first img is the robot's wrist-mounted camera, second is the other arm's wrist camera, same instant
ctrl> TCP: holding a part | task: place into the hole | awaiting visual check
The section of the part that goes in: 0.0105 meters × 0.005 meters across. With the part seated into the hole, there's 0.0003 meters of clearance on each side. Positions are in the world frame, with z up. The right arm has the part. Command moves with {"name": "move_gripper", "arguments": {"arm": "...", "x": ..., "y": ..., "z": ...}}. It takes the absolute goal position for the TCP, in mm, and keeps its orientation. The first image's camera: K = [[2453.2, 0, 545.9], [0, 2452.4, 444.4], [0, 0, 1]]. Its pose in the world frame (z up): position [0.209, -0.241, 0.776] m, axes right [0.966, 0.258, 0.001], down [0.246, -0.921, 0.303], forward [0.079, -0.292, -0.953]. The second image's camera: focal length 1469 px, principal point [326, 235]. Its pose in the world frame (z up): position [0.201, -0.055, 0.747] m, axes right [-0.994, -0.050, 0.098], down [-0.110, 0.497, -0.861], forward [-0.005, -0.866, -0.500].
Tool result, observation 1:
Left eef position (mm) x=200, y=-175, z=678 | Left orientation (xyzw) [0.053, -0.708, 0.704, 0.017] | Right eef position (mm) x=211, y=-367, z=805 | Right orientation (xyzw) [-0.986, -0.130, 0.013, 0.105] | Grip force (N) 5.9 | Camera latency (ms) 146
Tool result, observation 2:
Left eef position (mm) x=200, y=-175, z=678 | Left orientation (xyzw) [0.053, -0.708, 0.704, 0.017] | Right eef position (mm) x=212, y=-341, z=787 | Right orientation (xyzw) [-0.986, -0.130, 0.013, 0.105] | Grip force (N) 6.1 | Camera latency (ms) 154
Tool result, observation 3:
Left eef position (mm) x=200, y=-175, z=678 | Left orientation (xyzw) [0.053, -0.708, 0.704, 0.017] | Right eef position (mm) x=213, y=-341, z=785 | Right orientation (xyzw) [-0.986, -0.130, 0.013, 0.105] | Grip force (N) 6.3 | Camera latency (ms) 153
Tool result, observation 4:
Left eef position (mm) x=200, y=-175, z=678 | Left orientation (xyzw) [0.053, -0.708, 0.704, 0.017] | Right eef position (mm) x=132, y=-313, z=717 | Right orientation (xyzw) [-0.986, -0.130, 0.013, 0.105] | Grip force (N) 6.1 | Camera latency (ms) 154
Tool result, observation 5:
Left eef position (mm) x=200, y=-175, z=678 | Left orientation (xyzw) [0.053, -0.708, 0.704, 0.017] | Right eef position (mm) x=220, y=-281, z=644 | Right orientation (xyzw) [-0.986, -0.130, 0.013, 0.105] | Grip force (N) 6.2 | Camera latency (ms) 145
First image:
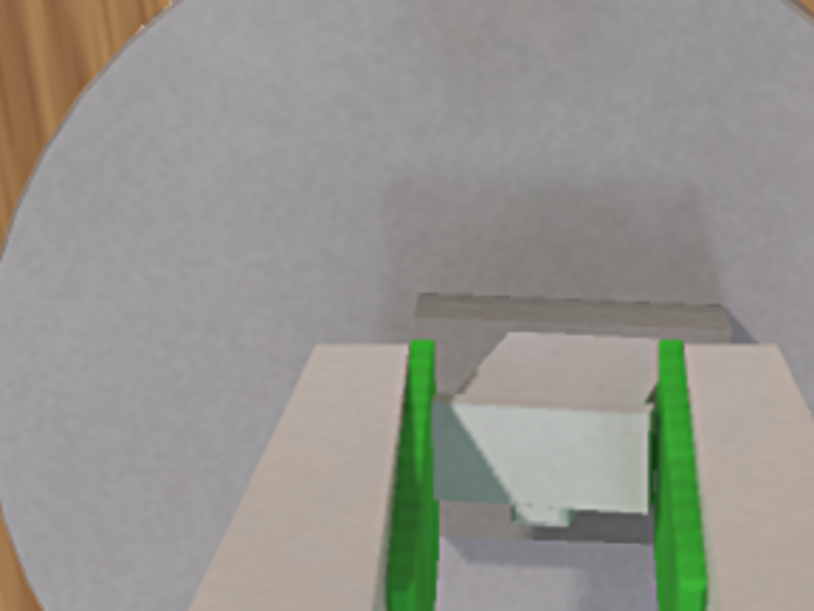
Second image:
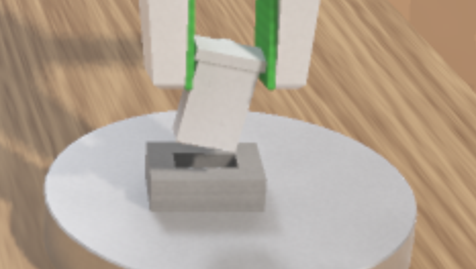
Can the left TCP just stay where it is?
{"name": "move_gripper", "arguments": {"arm": "left", "x": 200, "y": -175, "z": 678}}
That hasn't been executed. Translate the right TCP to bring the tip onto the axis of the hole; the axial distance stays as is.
{"name": "move_gripper", "arguments": {"arm": "right", "x": 220, "y": -287, "z": 644}}
